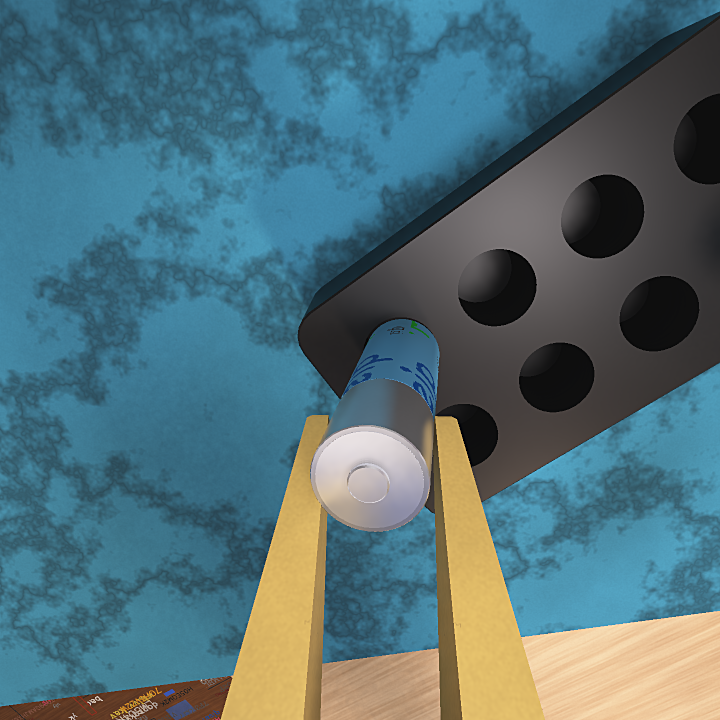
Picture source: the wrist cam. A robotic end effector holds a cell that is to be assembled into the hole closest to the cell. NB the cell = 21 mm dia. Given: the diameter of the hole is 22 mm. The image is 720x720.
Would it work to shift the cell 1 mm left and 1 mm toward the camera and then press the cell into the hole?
Not yet. That move goes the wrong way. Tilt the cell's back end 7° right, pivoting on its tip. Shift the cell 1 mm left and 1 mm away from the camera. Then slide it straight in.
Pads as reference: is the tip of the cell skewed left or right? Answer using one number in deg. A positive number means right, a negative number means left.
7
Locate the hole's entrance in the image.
x=400, y=353
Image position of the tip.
x=402, y=354
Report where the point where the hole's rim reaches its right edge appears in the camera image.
x=438, y=348
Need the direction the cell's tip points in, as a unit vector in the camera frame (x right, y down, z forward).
[0.15, -0.32, 0.93]
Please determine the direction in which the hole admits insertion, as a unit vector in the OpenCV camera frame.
[0.03, -0.32, 0.95]
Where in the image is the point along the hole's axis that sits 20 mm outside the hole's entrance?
x=403, y=377
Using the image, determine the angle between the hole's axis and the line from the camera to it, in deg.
18°
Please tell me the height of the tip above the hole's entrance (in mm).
3 mm
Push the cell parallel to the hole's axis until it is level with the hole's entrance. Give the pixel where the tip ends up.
x=402, y=351
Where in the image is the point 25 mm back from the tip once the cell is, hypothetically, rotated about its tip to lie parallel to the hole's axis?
x=407, y=385
